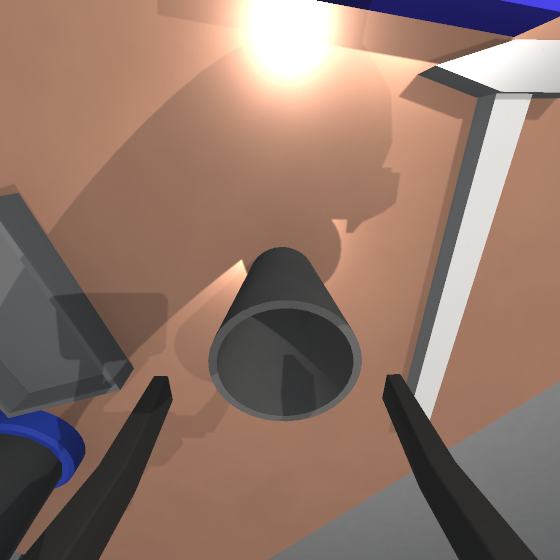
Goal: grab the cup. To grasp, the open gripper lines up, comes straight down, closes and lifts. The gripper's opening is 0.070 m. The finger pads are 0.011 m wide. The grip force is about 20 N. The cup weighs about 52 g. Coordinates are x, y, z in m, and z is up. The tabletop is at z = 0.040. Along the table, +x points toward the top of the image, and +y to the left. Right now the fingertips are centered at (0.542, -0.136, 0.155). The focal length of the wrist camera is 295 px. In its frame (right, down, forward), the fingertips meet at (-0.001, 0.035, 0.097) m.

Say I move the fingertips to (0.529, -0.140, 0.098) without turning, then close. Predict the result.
It's held firmly, and lifts cleanly.

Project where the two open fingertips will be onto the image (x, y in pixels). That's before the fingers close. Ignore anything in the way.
(217, 323) and (351, 322)

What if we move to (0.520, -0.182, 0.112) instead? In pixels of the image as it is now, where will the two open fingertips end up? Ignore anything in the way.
(301, 354) and (442, 353)

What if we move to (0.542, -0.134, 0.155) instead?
(163, 388) and (377, 387)

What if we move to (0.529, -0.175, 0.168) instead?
(292, 449) and (517, 447)

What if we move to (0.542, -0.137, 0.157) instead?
(172, 392) and (388, 390)
